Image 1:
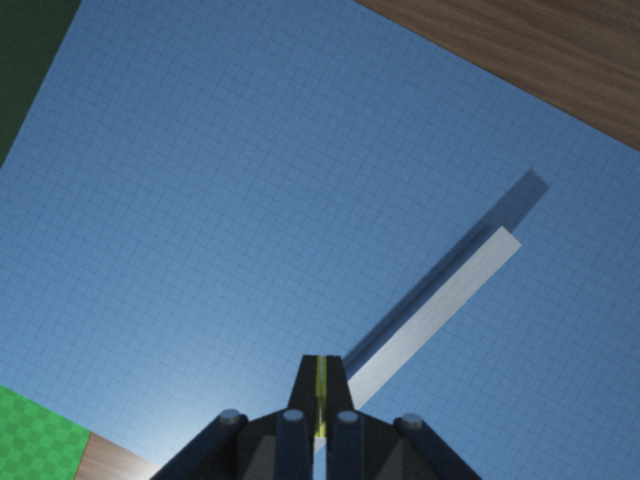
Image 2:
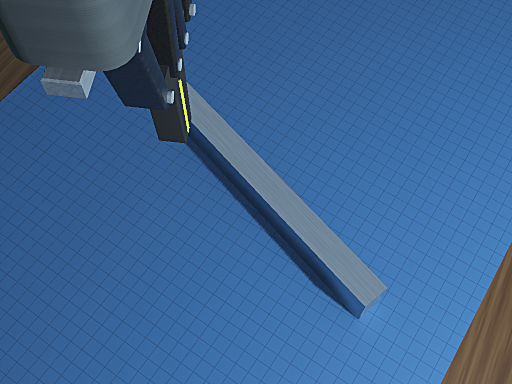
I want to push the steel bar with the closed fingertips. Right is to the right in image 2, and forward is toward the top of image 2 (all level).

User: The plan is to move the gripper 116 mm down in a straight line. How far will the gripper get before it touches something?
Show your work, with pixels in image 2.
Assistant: Path of the gripper's tip: [175, 128] to [197, 233]
Height above the table: 141 mm to 26 mm
Nothing is in the way.
Answer: All the way
